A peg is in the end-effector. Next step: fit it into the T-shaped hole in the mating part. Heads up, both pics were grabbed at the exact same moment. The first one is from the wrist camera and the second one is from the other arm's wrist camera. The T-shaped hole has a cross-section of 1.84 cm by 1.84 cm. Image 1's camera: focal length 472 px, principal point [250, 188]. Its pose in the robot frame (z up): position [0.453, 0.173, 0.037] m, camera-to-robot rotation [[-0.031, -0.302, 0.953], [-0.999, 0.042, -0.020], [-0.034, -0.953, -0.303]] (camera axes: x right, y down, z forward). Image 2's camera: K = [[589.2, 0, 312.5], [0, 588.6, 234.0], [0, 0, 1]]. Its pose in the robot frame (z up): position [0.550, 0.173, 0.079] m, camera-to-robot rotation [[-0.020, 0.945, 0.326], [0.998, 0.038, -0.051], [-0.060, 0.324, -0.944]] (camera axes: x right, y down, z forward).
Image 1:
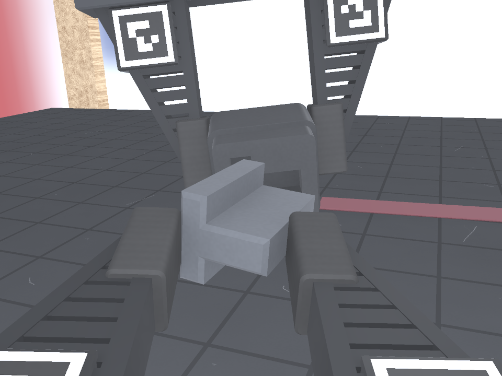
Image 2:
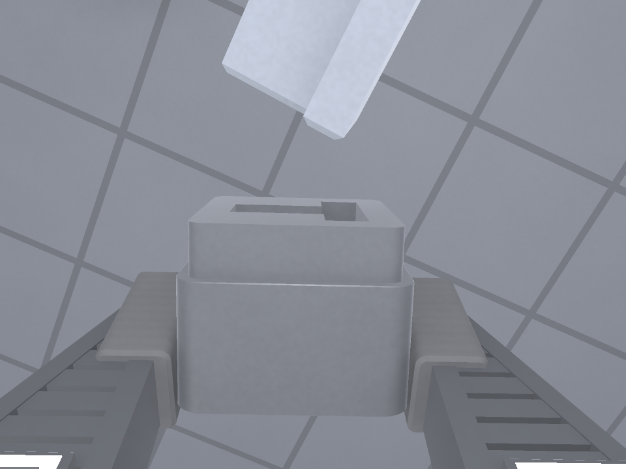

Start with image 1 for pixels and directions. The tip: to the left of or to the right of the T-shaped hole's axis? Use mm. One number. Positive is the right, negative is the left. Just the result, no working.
1.8
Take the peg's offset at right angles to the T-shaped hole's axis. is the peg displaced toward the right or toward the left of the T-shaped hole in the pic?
toward the right
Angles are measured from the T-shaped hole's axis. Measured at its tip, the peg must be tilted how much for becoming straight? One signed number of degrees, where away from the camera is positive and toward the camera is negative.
-14°
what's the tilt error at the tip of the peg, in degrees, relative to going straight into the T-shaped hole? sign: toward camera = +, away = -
-14°
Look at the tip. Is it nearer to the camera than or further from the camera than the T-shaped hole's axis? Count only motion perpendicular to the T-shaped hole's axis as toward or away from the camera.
Nearer
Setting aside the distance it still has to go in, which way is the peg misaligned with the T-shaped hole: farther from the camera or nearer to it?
Nearer
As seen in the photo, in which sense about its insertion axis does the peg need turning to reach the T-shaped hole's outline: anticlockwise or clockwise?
anticlockwise
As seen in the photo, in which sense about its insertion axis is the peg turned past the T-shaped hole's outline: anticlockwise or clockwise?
clockwise
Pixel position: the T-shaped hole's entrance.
[267, 186]
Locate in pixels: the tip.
[277, 201]
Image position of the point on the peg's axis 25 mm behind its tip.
[230, 239]
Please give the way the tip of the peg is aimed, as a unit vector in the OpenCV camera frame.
[0.41, -0.27, 0.87]
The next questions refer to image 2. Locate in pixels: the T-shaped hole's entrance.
[297, 209]
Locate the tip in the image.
[287, 101]
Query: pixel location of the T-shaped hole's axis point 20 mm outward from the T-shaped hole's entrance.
[301, 64]
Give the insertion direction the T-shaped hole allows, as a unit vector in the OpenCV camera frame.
[-0.03, 0.98, 0.18]
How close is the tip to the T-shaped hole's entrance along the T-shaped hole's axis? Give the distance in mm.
14.9 mm
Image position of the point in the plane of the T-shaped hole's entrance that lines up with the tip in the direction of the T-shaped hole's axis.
[285, 212]
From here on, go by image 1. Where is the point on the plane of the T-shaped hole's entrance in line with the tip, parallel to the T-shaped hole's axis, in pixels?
[272, 175]
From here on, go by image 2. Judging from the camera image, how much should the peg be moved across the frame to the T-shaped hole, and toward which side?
1.7 mm toward the right
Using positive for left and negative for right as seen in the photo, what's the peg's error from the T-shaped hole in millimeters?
+1.7 mm
